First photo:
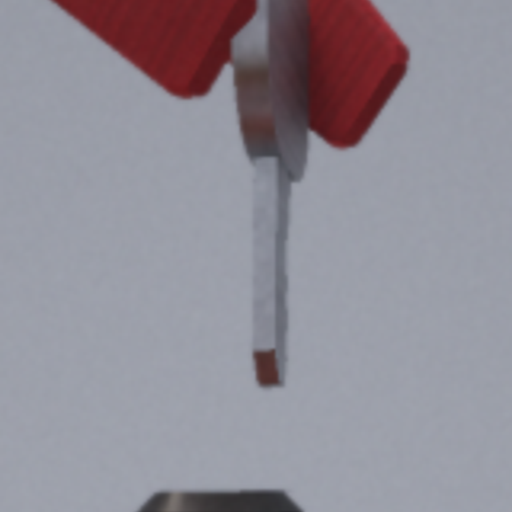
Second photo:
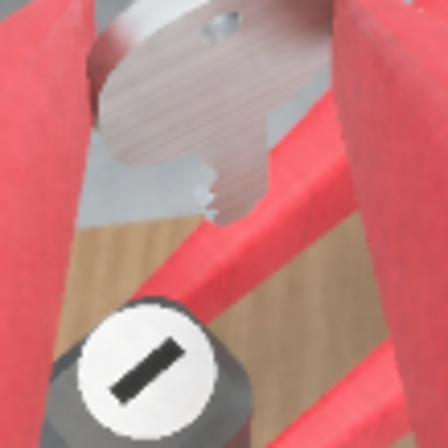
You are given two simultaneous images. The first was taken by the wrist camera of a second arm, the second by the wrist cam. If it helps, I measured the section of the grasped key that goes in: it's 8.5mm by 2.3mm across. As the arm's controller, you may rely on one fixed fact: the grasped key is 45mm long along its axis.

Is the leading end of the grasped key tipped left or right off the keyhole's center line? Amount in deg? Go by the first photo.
Left, 1°
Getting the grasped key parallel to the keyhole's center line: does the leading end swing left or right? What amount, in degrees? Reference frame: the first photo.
Right, 1°
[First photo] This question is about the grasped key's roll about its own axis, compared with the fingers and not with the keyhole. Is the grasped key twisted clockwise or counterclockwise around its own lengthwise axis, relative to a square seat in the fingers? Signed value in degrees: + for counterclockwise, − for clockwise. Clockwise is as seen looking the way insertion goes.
28
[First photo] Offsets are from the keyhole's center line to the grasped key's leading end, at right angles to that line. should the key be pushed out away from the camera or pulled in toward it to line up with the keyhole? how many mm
pushed out away from the camera, 15.4 mm
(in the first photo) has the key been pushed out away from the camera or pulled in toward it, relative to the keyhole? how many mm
pulled in toward the camera, 15.4 mm
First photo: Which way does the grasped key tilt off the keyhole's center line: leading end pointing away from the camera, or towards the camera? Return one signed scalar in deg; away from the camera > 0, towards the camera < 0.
-2
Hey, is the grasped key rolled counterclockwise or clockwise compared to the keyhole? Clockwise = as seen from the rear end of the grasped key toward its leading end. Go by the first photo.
Clockwise
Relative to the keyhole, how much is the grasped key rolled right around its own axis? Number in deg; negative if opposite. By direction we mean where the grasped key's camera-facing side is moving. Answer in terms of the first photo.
-13
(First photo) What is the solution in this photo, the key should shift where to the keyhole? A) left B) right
A
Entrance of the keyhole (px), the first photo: (229, 491)
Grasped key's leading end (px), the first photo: (271, 386)
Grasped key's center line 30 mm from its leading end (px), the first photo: (274, 79)
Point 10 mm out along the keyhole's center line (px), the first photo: (229, 402)
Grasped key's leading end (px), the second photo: (230, 213)
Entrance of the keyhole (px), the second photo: (147, 371)
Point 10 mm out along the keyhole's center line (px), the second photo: (142, 336)
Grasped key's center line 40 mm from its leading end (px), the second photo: (212, 15)
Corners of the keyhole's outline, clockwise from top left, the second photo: (107, 389), (170, 335), (186, 352), (123, 407)
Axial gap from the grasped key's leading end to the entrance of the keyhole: 10.3 mm
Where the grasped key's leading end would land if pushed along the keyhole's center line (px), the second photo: (230, 253)
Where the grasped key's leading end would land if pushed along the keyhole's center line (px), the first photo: (271, 489)
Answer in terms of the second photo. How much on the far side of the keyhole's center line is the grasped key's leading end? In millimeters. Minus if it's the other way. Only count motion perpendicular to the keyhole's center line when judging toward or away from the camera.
12.7
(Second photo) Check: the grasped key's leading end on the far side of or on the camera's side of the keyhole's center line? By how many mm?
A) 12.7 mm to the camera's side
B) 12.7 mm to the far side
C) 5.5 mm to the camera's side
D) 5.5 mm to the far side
B
